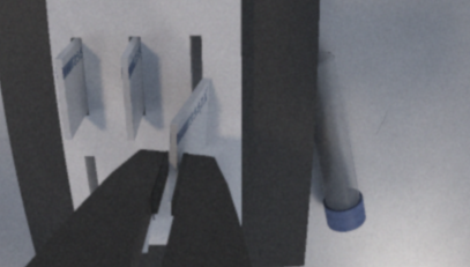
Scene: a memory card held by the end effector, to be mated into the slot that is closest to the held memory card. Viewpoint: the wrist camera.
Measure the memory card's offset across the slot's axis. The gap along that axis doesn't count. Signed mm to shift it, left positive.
2.8 mm
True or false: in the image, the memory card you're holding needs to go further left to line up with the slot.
True
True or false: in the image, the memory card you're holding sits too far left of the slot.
False
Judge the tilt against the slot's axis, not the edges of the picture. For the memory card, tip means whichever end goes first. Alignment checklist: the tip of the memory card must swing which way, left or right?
left
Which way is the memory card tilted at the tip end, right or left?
Right
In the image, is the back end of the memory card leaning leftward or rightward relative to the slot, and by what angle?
Leftward, 13.9°
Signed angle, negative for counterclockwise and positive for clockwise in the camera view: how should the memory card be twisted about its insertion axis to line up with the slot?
-5.1°
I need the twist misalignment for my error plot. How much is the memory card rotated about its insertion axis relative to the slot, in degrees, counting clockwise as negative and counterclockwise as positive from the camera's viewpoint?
-5.1°
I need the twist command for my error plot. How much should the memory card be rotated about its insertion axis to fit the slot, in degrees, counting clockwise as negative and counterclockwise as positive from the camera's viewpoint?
5.1°
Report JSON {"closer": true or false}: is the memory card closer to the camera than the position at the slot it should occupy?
{"closer": false}
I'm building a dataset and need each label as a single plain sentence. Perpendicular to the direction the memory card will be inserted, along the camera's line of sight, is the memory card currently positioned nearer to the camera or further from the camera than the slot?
It is positioned further from the camera.
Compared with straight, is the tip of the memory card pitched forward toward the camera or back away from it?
The tip is pitched forward toward the camera.
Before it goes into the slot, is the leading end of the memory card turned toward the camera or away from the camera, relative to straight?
toward
